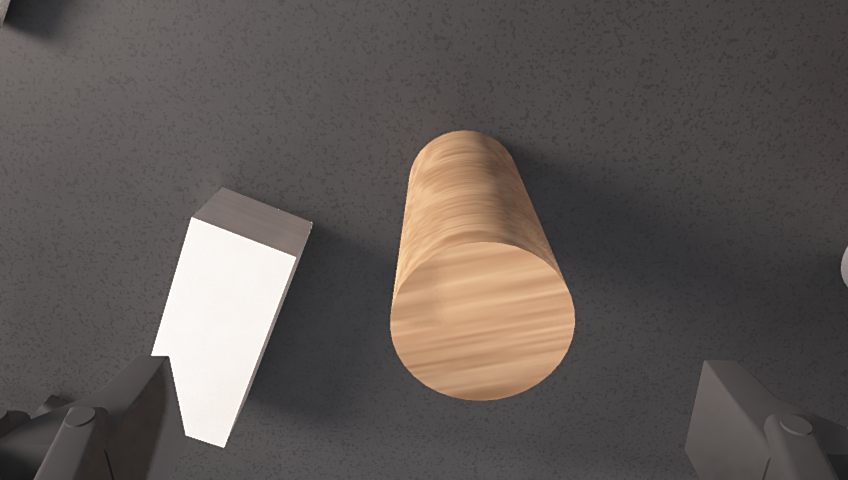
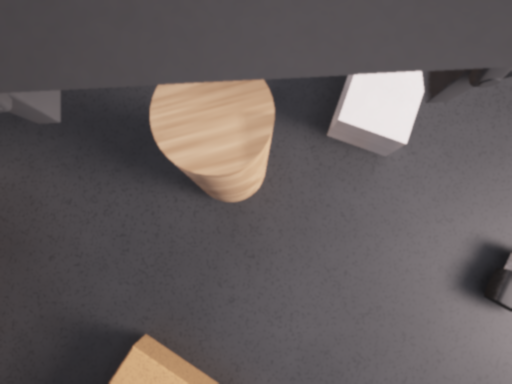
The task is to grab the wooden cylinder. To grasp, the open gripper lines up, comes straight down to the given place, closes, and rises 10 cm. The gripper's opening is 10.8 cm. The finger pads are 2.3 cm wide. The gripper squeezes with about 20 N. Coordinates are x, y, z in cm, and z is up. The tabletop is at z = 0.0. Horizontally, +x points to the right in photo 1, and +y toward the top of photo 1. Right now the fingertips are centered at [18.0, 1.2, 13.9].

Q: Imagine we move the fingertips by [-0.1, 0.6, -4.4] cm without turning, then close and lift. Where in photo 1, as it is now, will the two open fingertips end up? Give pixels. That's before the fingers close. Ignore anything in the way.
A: [233, 279] and [628, 282]

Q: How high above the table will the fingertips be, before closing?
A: 9.5 cm

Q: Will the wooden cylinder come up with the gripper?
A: Yes
